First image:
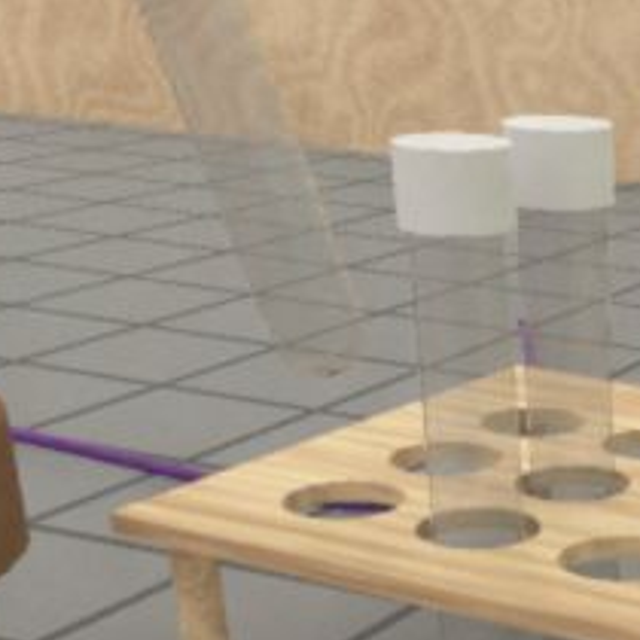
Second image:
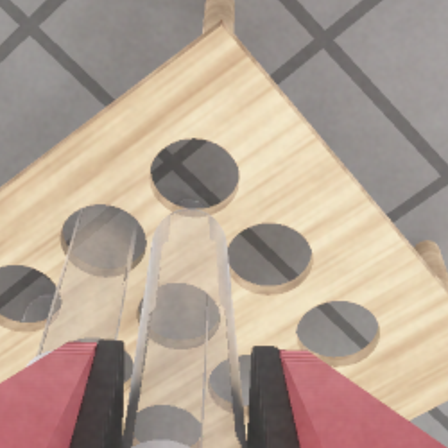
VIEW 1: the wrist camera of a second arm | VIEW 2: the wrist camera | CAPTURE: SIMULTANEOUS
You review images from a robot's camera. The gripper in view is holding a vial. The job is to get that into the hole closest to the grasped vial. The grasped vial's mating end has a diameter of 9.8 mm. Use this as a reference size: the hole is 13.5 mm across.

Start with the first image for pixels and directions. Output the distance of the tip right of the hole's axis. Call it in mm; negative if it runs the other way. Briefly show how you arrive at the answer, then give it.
Tip at (335, 373), hole at (344, 499)
Gap along the axis ≈ 14.4 mm
Pushed straight in, it lands at (348, 499)
Its miss has a component of 4.2 px right
Scale that way ≈ 9.26 px/mm
Offset = 4.2 / 9.26 = 0.5 mm
Final answer: +0.5
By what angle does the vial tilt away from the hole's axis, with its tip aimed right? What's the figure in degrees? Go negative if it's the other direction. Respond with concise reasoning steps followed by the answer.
Tip at (335, 373)
30 mm back along its center line: (226, 91)
If it were straight, that would be at (305, 82)
The difference has a component of 80.4 px left
At about 10.45 px/mm, that's 80.4 / 10.45 = 7.7 mm
Its back end leans asin(7.7 / 30) = 15° that way, so its tip points right
Final answer: +15
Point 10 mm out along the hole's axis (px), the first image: (335, 412)
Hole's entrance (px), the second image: (194, 178)
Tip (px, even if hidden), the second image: (189, 234)
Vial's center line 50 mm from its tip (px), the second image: (184, 431)
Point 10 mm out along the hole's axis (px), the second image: (191, 214)
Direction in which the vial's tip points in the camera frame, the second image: [0.02, -0.22, 0.98]
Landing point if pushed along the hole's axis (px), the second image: (194, 181)
